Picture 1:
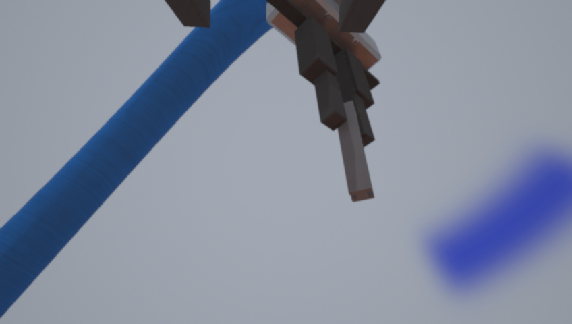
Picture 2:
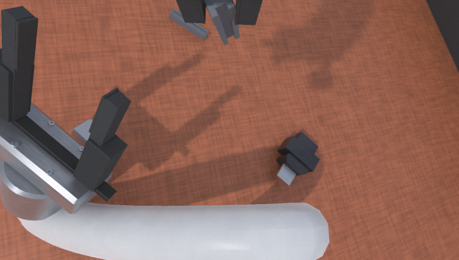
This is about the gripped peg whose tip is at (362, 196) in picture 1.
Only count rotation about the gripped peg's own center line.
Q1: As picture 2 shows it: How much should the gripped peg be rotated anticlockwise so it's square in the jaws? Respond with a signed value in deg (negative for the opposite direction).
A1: -28
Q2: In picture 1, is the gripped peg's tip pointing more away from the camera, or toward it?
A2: toward
